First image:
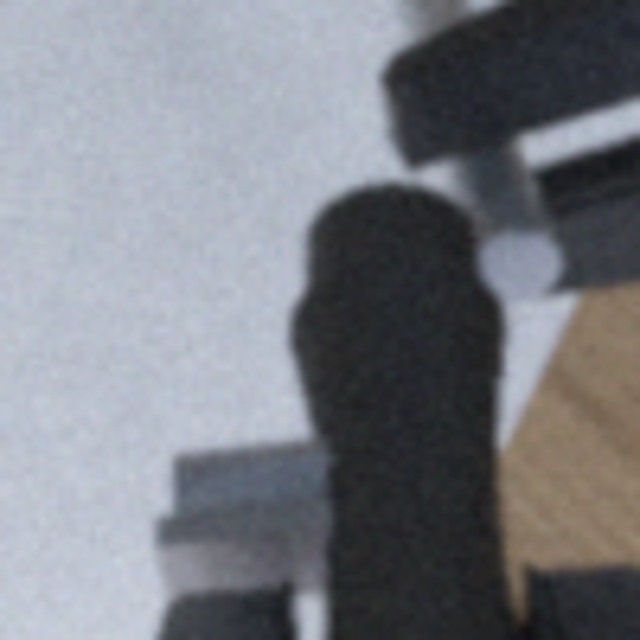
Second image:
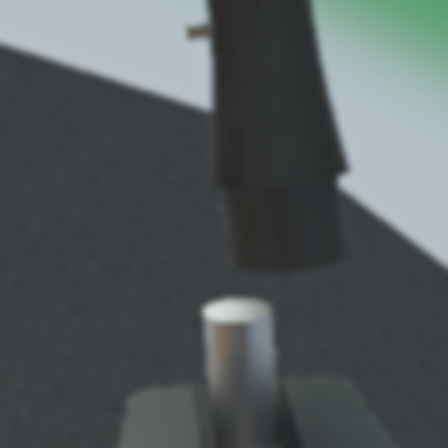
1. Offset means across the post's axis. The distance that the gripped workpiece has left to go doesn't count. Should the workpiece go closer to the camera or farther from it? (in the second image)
Closer
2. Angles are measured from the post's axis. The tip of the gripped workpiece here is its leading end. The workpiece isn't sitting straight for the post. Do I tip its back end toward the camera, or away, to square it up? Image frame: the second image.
Toward
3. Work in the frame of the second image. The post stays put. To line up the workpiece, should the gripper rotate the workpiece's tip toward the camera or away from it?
Rotate the tip 6° away from the camera.
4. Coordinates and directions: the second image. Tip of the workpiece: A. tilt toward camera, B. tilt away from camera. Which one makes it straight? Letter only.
B
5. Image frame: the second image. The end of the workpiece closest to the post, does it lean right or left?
It leans right.
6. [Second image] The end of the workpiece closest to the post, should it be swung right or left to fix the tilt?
It should be swung left.
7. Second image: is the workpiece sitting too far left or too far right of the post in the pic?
too far right
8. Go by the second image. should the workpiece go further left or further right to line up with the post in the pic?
further left
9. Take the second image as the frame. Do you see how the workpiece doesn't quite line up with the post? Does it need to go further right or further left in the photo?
It needs to go further left.
